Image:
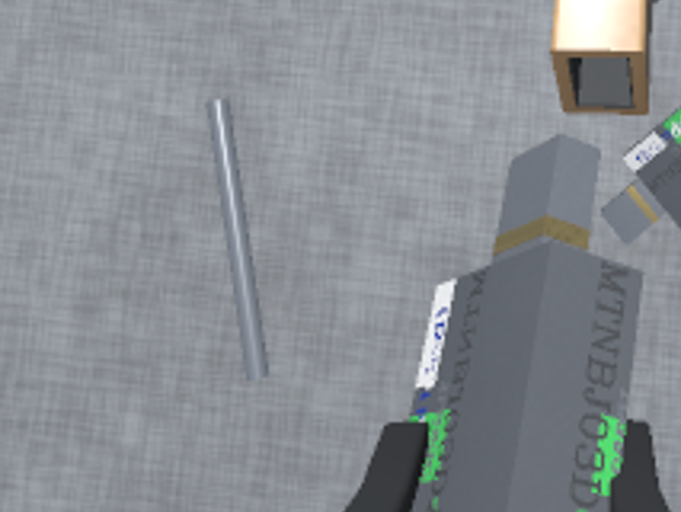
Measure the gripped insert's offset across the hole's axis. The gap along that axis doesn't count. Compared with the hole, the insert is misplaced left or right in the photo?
Left
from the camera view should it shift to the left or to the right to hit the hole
to the right
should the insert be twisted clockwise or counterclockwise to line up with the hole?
counterclockwise
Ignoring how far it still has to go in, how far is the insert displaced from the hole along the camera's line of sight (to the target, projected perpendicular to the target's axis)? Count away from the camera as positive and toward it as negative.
+2.8 mm
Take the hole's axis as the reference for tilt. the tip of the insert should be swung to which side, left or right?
left
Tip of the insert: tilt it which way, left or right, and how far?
5° to the left
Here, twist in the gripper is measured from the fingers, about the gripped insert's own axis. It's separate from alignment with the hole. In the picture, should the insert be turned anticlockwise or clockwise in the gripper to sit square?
anticlockwise
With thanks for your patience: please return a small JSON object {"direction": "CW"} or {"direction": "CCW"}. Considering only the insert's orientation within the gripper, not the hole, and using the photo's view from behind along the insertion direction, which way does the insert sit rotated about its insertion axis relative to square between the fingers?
{"direction": "CW"}
